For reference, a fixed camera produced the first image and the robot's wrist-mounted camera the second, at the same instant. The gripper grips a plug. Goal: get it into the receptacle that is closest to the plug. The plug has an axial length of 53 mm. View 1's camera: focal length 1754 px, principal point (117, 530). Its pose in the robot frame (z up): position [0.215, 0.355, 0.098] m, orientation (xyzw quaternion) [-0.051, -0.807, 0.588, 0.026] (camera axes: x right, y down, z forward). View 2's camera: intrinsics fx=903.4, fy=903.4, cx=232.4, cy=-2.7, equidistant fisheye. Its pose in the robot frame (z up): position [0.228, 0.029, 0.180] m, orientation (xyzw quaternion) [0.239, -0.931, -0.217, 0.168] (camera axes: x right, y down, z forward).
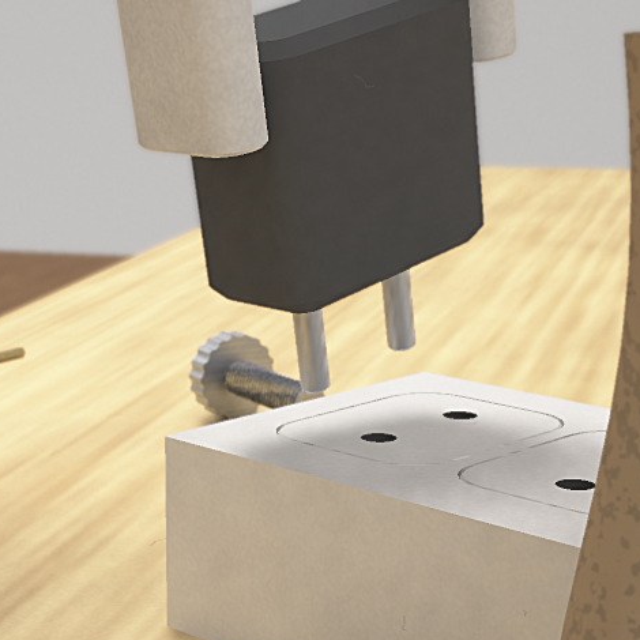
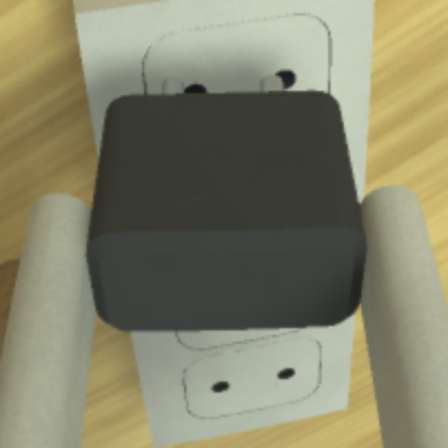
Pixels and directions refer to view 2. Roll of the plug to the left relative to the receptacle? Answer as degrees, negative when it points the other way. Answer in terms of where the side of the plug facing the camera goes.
-2

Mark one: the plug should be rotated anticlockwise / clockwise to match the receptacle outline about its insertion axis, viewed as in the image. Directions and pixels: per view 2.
anticlockwise

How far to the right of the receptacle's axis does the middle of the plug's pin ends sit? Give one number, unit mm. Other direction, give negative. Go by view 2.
-3

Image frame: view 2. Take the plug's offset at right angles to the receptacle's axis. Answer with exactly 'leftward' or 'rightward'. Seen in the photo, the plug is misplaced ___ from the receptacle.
leftward

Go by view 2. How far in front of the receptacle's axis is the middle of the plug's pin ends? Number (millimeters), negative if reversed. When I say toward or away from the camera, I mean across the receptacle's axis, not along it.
9

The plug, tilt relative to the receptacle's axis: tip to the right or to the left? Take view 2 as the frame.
Right

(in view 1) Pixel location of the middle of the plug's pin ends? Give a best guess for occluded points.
(359, 368)

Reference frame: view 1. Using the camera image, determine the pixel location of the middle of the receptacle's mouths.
(420, 426)

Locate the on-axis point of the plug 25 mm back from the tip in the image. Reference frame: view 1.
(343, 207)

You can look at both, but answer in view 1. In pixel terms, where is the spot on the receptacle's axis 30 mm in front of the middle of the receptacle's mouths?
(427, 227)

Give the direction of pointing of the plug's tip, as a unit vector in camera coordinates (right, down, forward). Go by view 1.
[0.16, 0.89, 0.42]

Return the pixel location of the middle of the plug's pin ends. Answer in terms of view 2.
(222, 83)

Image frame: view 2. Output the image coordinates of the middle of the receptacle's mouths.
(239, 87)

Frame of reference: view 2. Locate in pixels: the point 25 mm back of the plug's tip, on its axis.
(224, 168)

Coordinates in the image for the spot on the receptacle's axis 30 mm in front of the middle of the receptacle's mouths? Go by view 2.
(275, 180)

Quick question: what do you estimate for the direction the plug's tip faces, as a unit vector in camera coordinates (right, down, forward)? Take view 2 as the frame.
[-0.02, -0.51, 0.86]

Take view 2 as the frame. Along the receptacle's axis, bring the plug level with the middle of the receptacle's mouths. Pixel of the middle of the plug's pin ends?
(213, 59)

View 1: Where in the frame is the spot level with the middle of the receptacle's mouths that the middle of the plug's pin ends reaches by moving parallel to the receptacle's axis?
(358, 423)

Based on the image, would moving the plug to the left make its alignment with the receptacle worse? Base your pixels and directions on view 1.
Yes

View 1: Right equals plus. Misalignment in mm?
-9 mm
